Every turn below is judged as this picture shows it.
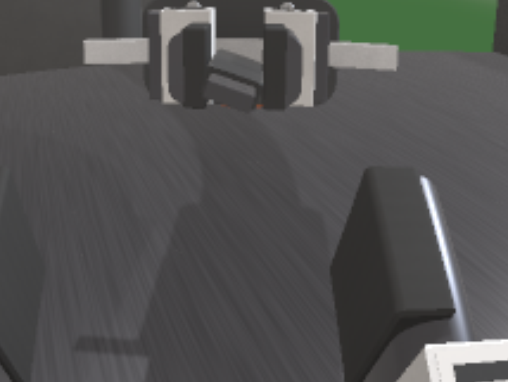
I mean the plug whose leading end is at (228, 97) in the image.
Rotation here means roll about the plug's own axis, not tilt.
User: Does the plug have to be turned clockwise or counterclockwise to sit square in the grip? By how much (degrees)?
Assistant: 19° counterclockwise
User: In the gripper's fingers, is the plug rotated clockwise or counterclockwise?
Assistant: clockwise
